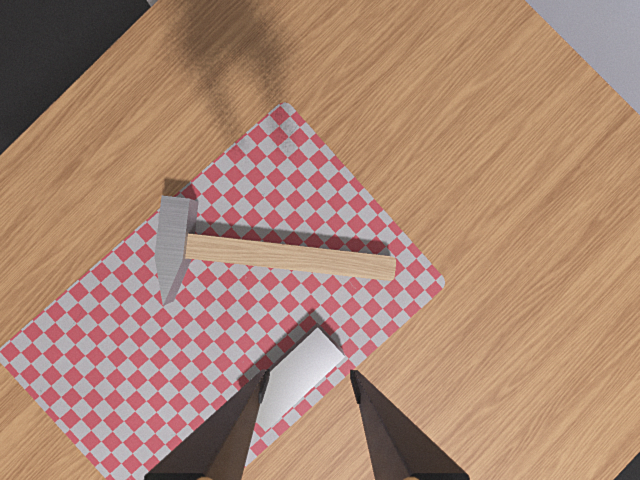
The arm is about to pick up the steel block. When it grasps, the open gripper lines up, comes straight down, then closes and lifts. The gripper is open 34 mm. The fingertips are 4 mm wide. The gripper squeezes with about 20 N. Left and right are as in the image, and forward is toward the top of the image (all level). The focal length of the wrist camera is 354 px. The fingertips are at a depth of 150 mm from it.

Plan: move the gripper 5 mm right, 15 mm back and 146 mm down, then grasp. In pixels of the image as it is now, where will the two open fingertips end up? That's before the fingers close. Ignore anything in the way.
[296, 326] and [337, 327]

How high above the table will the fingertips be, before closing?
21 mm

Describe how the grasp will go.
The fingers miss it, and close on air.
